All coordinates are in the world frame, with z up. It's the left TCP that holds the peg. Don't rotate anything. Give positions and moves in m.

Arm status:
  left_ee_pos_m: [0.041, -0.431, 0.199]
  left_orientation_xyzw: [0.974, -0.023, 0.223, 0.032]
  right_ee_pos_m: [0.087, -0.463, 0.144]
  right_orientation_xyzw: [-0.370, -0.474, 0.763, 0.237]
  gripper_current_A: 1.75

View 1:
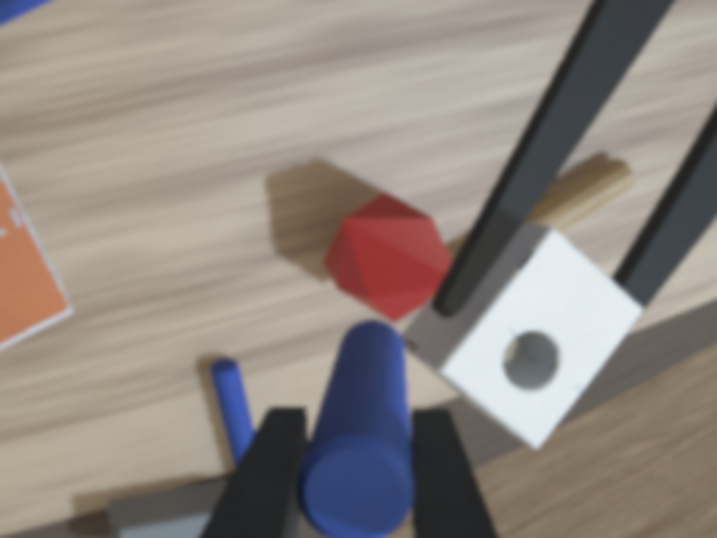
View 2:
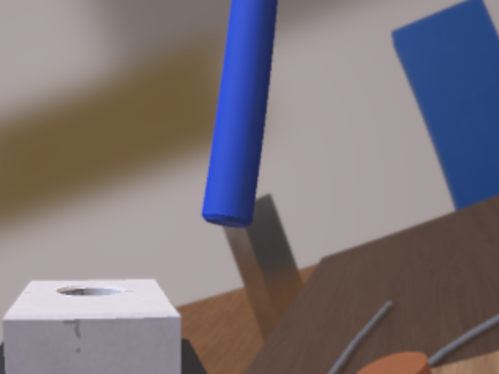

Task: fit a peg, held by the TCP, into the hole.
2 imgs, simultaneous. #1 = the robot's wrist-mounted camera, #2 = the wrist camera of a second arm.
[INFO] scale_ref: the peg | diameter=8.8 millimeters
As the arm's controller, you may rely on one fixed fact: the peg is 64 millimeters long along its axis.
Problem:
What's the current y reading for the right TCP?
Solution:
-0.463 m
